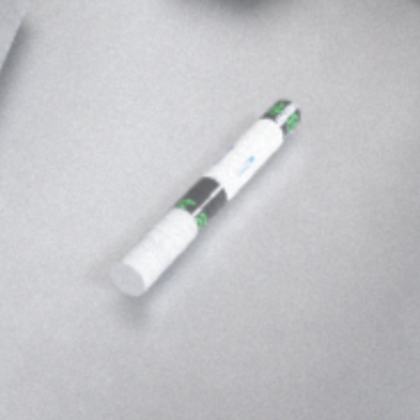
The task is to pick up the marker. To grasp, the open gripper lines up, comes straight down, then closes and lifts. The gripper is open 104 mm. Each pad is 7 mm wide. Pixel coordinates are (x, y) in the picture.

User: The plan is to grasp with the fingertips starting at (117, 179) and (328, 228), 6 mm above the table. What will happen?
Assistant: It's held firmly, and lifts cleanly.
